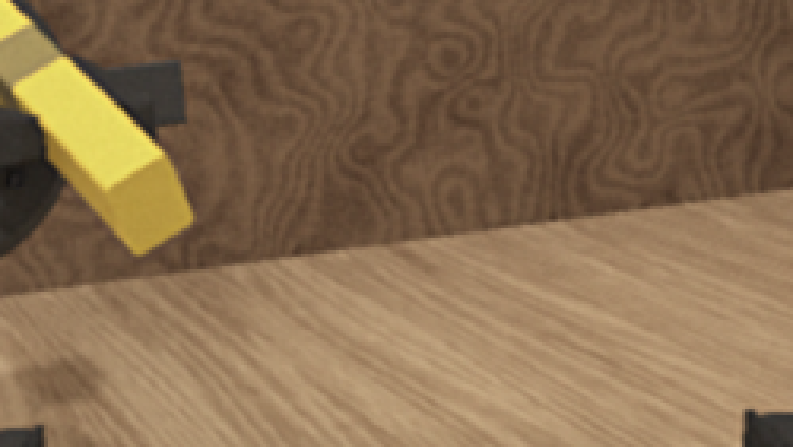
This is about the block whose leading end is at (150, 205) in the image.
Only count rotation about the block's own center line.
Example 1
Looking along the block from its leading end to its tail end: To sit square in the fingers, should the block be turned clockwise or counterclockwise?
Clockwise
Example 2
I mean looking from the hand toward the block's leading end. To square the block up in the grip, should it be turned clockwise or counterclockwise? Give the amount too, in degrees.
26° counterclockwise
